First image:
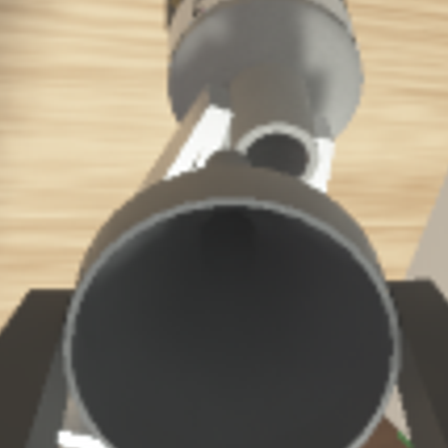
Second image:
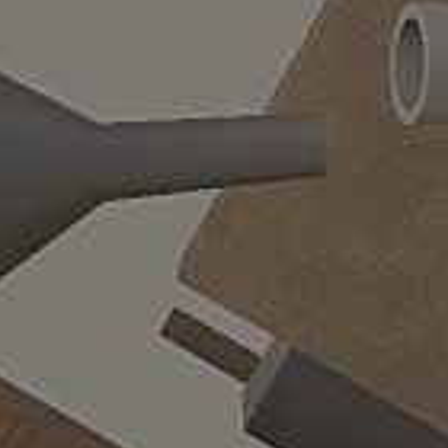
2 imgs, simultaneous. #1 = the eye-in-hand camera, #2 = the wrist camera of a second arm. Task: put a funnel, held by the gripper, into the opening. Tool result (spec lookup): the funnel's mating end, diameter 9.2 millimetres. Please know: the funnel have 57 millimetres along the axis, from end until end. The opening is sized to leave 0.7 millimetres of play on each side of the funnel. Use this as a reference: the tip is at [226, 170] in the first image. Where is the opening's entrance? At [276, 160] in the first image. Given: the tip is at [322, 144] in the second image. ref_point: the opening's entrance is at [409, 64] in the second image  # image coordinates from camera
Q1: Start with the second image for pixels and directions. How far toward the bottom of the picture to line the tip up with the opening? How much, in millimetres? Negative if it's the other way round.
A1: -9.4
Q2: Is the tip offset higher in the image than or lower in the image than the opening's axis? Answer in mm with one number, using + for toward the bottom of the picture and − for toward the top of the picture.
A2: 9.4
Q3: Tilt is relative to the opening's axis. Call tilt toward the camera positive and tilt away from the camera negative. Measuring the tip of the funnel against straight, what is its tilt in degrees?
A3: +14°
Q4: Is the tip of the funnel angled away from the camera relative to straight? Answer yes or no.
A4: no
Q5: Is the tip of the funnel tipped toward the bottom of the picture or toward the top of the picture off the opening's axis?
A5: Up
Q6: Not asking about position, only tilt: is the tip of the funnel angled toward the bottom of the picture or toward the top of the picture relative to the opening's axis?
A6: Up
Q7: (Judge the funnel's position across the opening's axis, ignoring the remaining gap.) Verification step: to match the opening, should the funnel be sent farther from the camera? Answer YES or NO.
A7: NO
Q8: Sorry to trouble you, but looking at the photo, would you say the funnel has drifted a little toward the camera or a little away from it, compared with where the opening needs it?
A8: away
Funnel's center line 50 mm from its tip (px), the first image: [230, 324]
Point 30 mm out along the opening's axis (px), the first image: [293, 283]
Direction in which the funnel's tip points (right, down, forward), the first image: [0.00, -0.30, 0.95]
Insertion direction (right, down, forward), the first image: [-0.03, -0.54, 0.84]
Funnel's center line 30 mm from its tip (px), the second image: [64, 165]
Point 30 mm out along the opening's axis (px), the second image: [148, 55]
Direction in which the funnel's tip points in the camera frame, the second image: [0.99, -0.09, -0.12]
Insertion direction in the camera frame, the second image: [0.99, 0.03, 0.12]
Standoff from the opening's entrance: 9.3 mm
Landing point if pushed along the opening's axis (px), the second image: [401, 146]
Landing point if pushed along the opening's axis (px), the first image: [224, 136]
